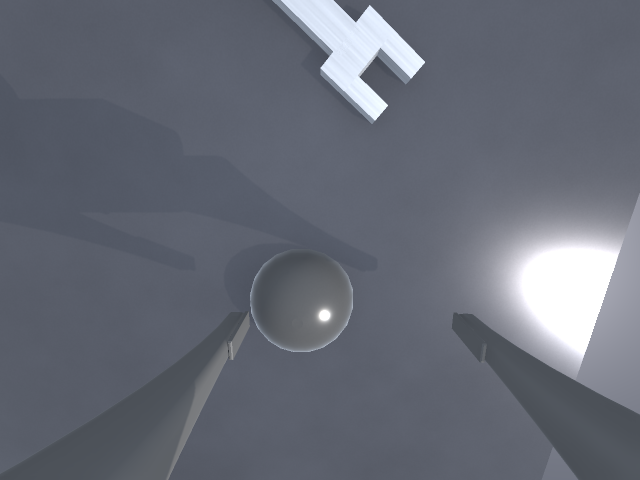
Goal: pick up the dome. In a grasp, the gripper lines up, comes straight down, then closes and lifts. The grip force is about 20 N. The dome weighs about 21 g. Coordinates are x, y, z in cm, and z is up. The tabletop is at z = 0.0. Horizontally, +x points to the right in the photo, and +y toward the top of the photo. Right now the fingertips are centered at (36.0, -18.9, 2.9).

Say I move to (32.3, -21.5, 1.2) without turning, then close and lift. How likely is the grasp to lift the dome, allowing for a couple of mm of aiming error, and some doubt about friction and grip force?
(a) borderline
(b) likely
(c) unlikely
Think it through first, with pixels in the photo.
Open fingertips: (186, 349) and (353, 351)
Their height above the table: 1.2 cm
Way in: clear.
The fingers overlap it by 0.6 cm from their tips.
They only catch its edge, so the first finger pushes it aside.
Answer: c

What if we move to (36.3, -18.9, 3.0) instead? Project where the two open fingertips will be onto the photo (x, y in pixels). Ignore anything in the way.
(256, 319) and (461, 321)

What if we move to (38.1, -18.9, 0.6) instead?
(305, 295) and (475, 296)

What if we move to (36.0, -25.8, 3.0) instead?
(257, 459) and (436, 462)

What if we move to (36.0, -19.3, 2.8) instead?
(251, 326) and (449, 328)

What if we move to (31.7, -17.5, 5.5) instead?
(84, 316) and (350, 318)

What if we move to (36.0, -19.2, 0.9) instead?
(260, 303) and (433, 305)

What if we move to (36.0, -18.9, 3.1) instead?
(248, 321) and (454, 323)
